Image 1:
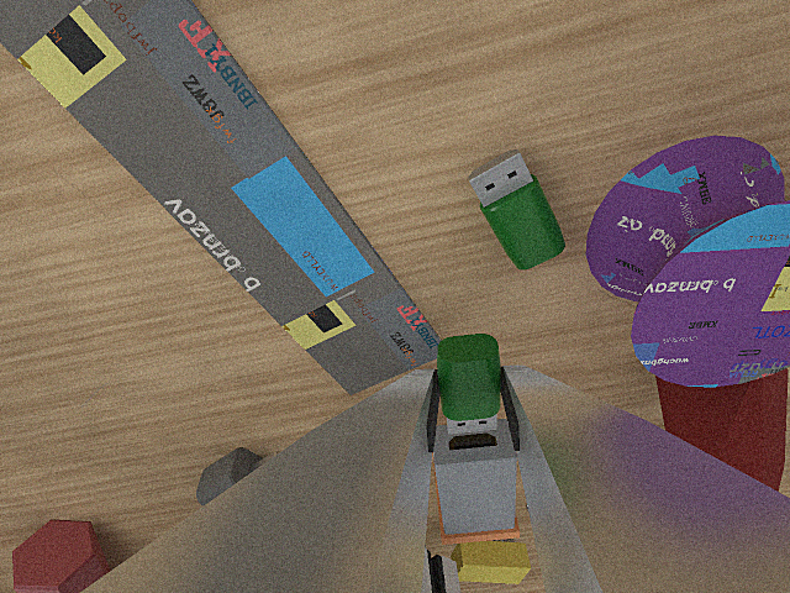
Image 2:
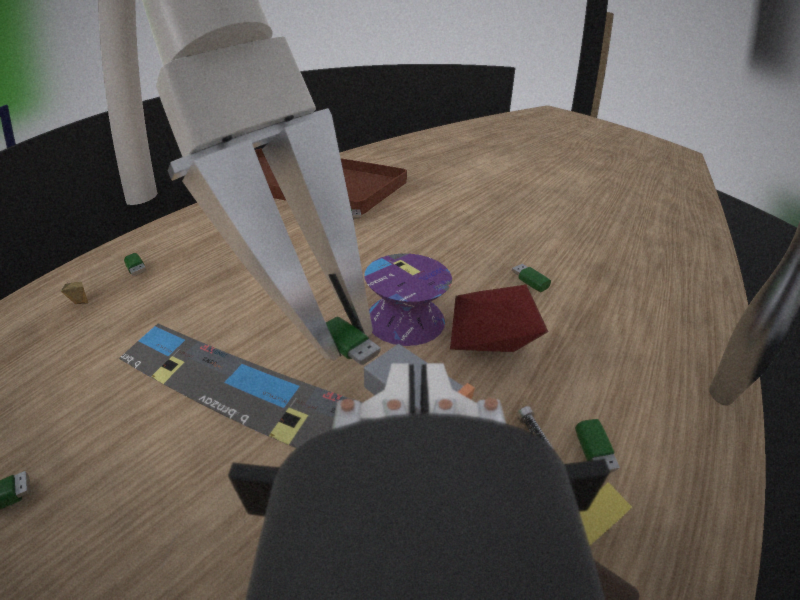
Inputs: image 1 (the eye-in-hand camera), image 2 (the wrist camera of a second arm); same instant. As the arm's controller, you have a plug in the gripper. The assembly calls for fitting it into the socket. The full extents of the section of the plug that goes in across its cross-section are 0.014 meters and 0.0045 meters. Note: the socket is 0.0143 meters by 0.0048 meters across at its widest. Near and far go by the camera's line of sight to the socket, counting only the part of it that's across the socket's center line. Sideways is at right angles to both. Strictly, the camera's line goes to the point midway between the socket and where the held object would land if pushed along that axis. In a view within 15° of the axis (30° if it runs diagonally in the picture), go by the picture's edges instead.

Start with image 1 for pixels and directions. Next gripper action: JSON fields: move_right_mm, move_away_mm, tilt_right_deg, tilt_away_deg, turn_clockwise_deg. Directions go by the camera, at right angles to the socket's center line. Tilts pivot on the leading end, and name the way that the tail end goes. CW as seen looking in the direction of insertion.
{"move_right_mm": 0.0, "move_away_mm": 0.1, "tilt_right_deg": -1, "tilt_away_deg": 0, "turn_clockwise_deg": 0}
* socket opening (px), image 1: (472, 441)
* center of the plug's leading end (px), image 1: (471, 426)
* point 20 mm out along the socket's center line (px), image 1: (469, 397)
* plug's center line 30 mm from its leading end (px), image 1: (468, 353)
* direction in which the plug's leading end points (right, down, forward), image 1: [0.12, 0.77, 0.62]
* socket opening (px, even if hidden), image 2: (381, 365)
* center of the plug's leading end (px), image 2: (370, 357)
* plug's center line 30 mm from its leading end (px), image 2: (332, 328)
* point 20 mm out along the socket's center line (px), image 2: (353, 345)
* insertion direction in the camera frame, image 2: [0.74, 0.43, -0.52]
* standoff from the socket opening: 7.5 mm
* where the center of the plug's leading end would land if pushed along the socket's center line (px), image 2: (381, 365)
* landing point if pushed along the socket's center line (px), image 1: (472, 441)
